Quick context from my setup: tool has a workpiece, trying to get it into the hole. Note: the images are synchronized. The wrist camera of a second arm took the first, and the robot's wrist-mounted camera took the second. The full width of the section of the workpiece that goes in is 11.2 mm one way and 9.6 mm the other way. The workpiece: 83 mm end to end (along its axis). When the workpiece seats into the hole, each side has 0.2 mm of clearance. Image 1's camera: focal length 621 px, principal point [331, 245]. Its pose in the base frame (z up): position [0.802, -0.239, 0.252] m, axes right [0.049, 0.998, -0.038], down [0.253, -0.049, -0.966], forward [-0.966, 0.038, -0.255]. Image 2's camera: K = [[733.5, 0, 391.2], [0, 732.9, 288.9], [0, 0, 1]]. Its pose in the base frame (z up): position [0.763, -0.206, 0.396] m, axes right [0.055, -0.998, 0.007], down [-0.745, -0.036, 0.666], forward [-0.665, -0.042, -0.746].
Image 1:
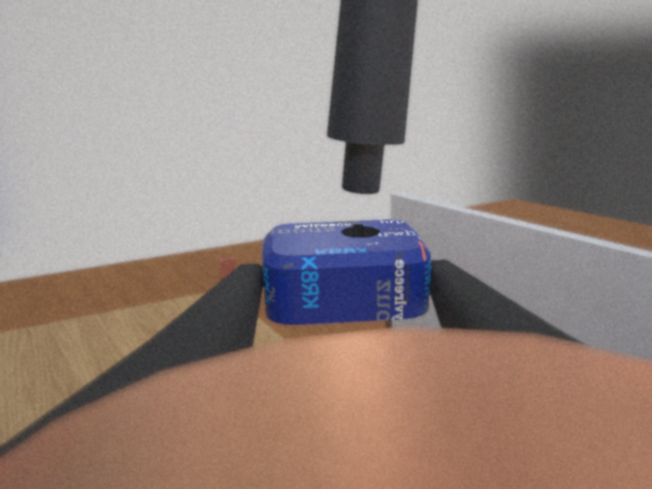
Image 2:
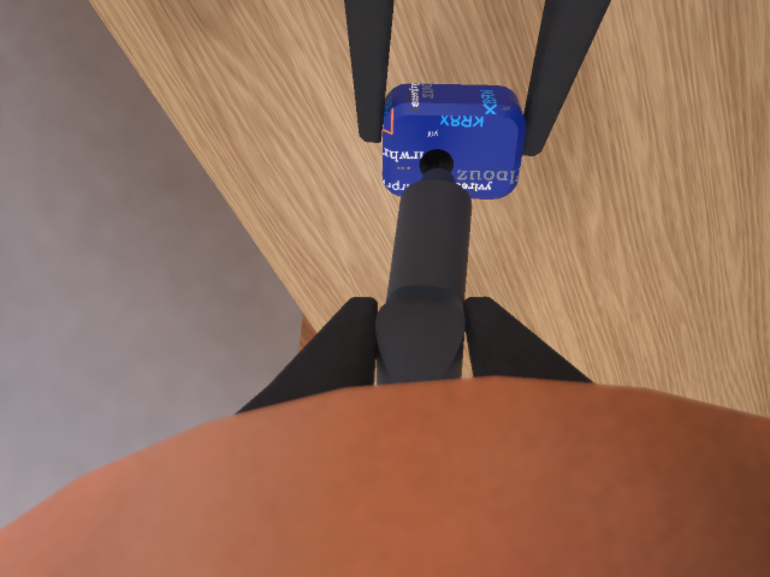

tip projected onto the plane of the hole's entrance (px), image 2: [436, 164]
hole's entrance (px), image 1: [360, 231]
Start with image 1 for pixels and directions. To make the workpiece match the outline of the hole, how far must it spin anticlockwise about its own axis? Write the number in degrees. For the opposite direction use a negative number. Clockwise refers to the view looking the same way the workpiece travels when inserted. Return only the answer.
-2
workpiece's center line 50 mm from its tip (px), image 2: [426, 293]
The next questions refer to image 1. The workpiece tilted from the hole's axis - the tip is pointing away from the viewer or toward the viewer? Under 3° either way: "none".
none
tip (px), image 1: [360, 189]
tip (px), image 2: [438, 183]
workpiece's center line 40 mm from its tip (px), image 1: [377, 17]
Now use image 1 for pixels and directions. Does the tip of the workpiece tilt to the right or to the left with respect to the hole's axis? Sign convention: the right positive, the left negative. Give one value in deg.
-6
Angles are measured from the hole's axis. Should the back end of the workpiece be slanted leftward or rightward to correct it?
It should be slanted leftward.
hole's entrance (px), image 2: [436, 164]
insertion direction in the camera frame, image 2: [0.01, -0.61, 0.80]
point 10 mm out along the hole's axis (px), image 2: [438, 181]
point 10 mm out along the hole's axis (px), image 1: [360, 193]
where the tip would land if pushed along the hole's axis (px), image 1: [360, 232]
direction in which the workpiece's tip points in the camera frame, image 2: [0.10, -0.60, 0.79]
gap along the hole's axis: 10.9 mm
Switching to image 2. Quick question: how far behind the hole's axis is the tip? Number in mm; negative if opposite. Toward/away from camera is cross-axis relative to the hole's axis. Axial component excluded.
-0.1
